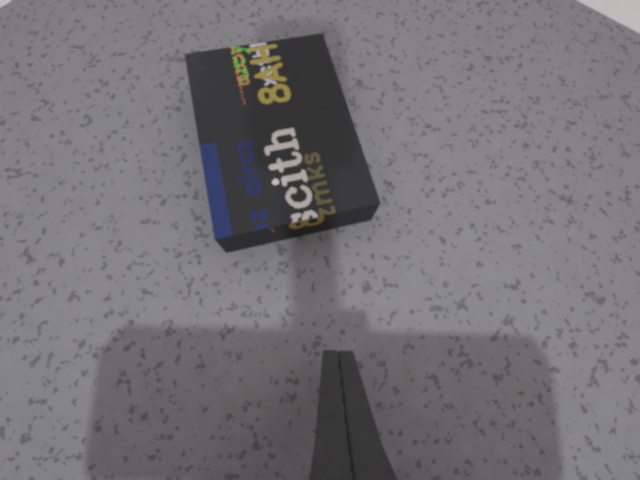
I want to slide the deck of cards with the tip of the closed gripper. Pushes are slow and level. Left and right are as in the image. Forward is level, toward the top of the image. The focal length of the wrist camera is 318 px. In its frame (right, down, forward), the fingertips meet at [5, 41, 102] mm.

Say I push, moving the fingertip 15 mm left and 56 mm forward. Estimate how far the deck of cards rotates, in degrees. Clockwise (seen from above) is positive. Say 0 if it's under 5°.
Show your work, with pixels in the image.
The push goes from [336, 368] to [294, 207].
In the image, it goes mostly up.
The center of mass is at [277, 136].
The push's line passes through the center of mass.
Pushing up, through the center of mass, slides it with almost no turn.
Answer: 0

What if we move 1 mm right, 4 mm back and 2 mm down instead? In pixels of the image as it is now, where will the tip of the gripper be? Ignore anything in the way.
[339, 380]
